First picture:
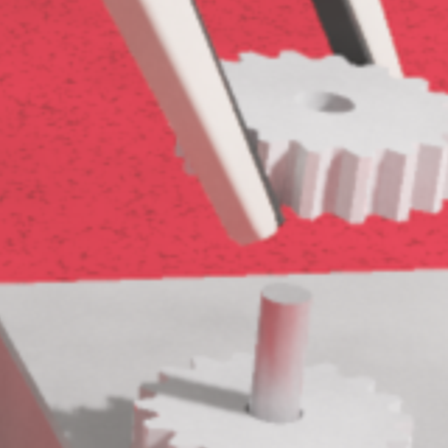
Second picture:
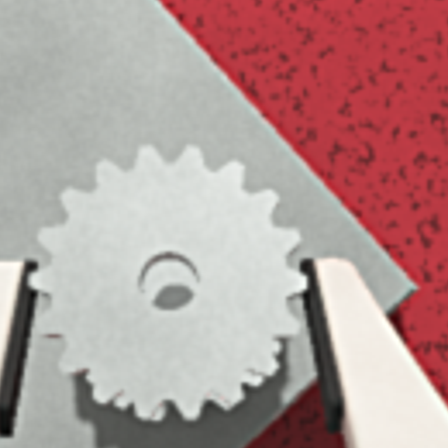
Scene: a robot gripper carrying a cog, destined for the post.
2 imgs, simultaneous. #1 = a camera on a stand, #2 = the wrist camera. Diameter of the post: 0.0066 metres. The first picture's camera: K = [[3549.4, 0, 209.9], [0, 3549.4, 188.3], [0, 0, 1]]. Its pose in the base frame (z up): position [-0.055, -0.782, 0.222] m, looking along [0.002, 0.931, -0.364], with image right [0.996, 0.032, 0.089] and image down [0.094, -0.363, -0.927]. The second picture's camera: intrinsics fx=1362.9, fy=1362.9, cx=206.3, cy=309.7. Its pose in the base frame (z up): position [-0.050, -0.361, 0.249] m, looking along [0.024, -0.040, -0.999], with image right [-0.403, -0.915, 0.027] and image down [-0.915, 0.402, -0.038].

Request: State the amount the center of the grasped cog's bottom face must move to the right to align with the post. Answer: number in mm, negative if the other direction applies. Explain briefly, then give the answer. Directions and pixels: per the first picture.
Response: Lower end at [316, 166], post at [286, 293]
Gap along the axis ≈ 17.6 mm
Pushed straight on, it lands at [302, 294]
Its miss has a component of 16.0 px to the right
Scale that way ≈ 7.86 px/mm
Offset = 16.0 / 7.86 = 2.0 mm
Answer: -2.0
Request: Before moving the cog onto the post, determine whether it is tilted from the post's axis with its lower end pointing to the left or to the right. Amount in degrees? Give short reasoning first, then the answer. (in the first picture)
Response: Lower end at [316, 166]
10 mm back along its center line: [327, 92]
If it were straight, that would be at [324, 91]
The difference has a component of 2.8 px to the right
At about 8.03 px/mm, that's 2.8 / 8.03 = 0.3 mm
Its tail end leans asin(0.3 / 10) = 2° that way, so its lower end points to the left
Answer: left, 2°
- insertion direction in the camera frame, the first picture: [-0.09, 0.93, 0.36]
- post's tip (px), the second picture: [175, 305]
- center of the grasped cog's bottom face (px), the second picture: [169, 287]
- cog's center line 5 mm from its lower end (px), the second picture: [169, 283]
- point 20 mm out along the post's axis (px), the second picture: [176, 299]
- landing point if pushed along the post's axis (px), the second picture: [169, 293]
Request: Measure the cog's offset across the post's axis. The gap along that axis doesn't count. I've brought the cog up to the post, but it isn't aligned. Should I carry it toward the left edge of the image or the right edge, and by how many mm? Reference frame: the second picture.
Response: The right edge, 0.9 mm
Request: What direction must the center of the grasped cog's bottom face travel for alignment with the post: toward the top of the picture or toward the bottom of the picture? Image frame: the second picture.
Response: down
